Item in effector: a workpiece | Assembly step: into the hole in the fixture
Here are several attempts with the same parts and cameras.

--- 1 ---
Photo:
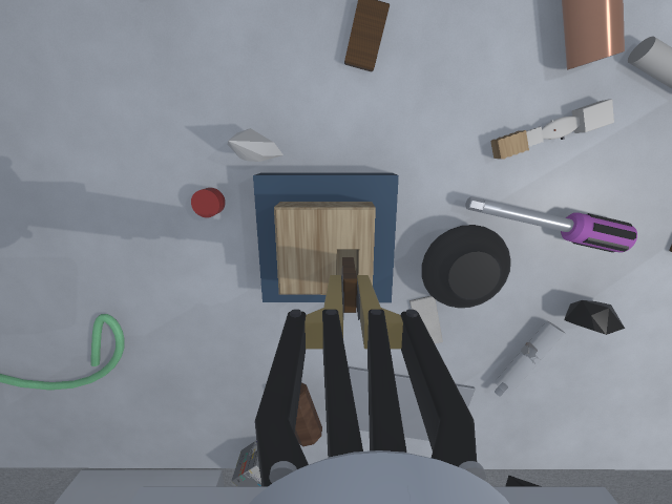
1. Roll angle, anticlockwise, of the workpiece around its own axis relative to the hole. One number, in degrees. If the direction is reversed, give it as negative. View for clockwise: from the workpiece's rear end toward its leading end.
0
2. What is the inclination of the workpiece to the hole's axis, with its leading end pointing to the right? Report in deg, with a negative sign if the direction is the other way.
0
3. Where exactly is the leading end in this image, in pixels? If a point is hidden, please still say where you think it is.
(347, 271)
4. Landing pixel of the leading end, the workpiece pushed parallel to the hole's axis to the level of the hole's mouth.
(347, 270)
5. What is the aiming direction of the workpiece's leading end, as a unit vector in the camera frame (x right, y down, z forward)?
[0.00, -0.30, 0.95]

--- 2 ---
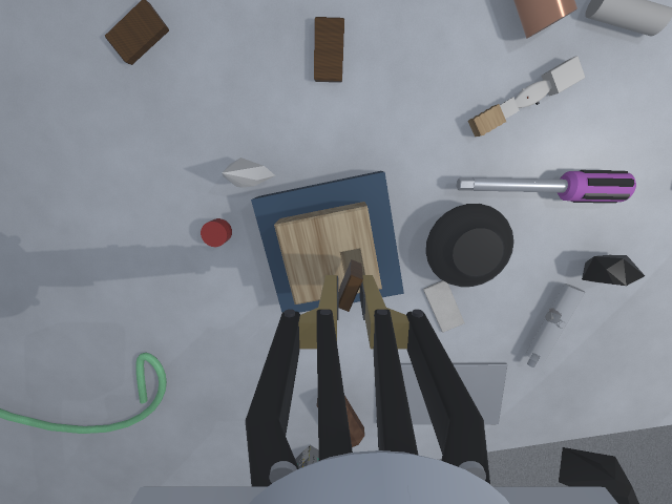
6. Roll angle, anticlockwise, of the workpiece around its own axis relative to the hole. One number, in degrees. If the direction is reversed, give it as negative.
-33
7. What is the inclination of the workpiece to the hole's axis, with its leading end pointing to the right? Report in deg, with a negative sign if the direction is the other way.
2
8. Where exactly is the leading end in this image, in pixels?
(350, 274)
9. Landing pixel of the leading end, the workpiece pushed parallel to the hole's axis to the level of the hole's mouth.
(350, 269)
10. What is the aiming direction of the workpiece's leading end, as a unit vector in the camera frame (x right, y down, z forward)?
[0.06, -0.20, 0.98]

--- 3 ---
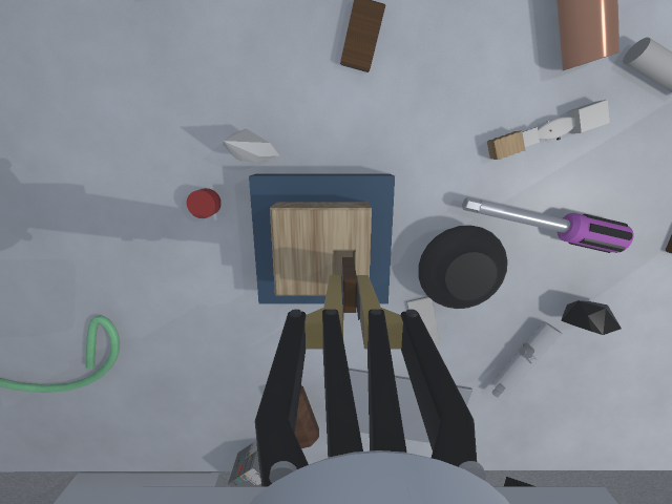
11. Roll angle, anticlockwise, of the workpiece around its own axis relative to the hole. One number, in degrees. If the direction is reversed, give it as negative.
0
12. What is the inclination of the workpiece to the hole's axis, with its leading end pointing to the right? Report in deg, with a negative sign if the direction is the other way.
0
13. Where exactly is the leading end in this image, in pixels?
(347, 271)
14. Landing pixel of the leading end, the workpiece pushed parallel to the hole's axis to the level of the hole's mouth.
(347, 271)
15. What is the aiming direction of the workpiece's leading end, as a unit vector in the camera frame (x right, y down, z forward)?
[0.00, -0.30, 0.95]
